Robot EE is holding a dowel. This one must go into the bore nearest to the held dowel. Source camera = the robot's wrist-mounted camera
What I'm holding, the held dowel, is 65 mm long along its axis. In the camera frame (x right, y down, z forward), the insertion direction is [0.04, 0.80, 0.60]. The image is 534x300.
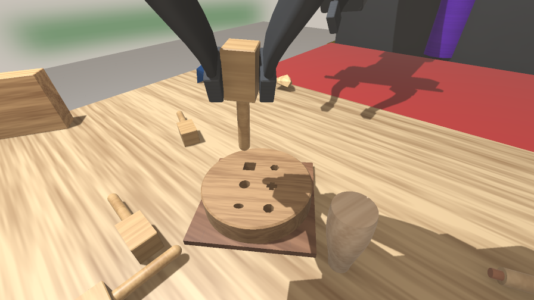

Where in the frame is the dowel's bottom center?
(244, 149)

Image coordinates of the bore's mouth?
(244, 184)

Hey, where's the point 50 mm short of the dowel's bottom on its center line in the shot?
(242, 75)

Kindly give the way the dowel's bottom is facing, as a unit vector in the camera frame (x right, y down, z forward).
[-0.04, 0.76, 0.65]

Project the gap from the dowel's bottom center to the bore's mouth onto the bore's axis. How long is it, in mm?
29 mm

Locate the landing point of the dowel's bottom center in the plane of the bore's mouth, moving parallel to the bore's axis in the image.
(248, 181)

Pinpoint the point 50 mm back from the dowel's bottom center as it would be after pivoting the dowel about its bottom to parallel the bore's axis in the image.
(235, 73)

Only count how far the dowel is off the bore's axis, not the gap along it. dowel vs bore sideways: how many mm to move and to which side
3 mm, left

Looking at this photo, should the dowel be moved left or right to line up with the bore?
It should be moved left.

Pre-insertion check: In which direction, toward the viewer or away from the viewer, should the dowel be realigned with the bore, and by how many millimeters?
Toward the viewer, 2 mm

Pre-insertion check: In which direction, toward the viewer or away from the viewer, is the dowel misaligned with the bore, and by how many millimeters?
Away from the viewer, 2 mm

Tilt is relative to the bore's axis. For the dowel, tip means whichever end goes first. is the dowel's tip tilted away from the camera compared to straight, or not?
yes

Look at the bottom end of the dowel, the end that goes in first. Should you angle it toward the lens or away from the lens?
toward
